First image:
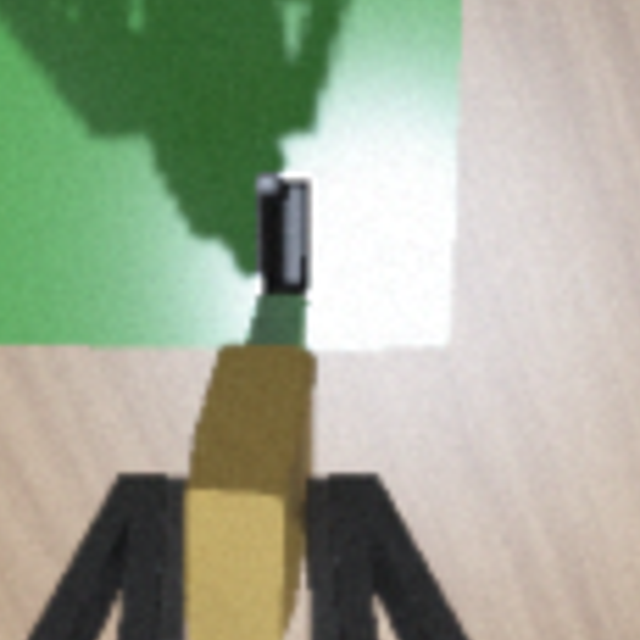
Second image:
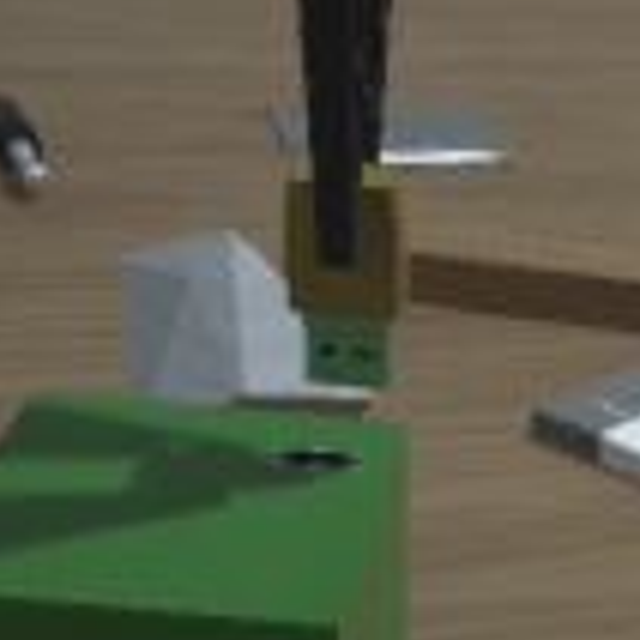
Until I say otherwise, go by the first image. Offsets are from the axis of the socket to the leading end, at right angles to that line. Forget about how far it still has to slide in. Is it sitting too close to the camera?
No
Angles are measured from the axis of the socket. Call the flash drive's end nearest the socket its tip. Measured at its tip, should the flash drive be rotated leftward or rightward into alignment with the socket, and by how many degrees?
Leftward, 7°
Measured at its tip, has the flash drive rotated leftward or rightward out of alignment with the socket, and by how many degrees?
Rightward, 7°
